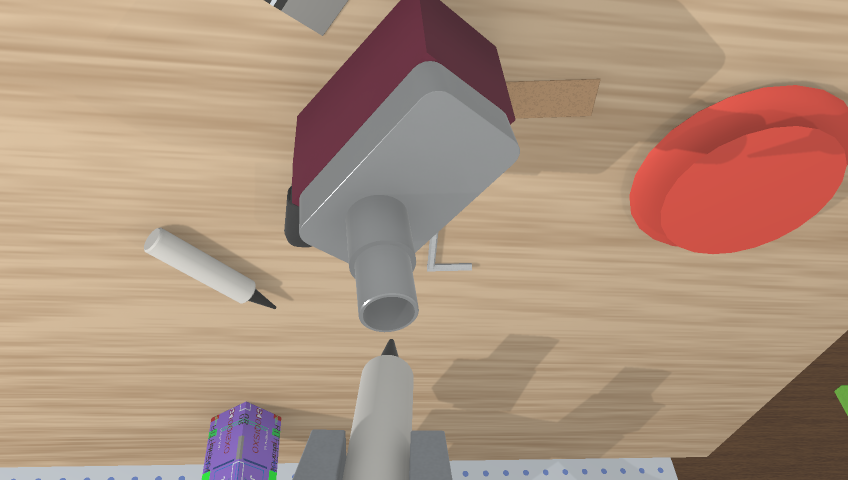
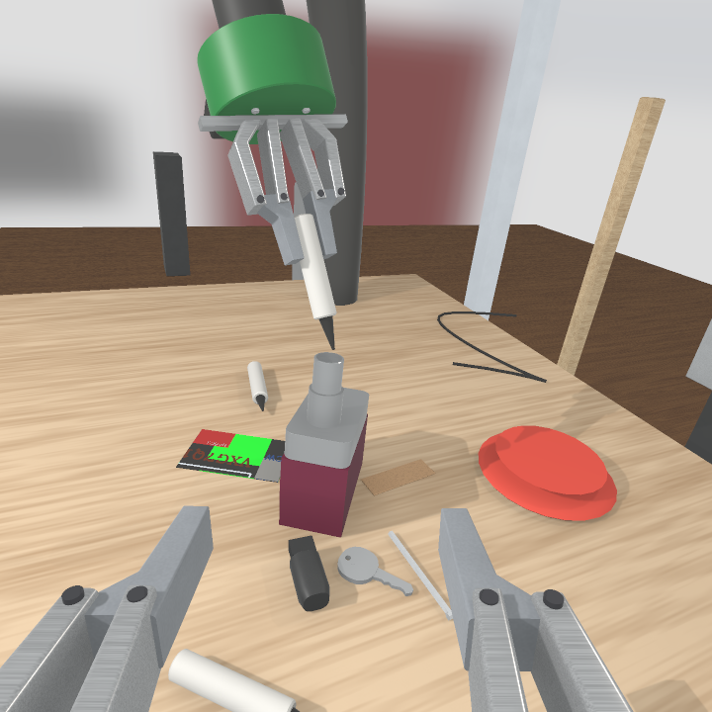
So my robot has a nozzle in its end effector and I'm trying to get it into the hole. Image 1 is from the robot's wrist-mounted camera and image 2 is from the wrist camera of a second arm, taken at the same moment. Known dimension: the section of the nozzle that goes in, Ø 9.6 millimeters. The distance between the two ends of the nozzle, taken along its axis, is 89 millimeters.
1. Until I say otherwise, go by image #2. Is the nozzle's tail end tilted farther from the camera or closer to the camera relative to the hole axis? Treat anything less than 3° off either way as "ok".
farther
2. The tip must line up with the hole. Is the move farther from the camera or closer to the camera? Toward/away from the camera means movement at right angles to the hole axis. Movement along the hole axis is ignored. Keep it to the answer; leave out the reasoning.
farther
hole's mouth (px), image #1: (388, 314)
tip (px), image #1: (391, 341)
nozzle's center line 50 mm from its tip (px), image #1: (381, 433)
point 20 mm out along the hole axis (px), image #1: (395, 363)
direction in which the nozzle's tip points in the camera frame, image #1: [0.00, -0.32, 0.95]
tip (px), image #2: (333, 349)
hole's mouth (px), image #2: (329, 357)
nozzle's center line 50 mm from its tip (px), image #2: (315, 275)
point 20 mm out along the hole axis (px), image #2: (331, 329)
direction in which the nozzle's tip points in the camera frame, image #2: [0.23, 0.97, 0.07]
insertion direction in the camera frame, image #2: [-0.11, 0.92, 0.37]
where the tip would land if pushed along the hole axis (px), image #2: (332, 360)
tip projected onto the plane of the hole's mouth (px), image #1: (389, 323)
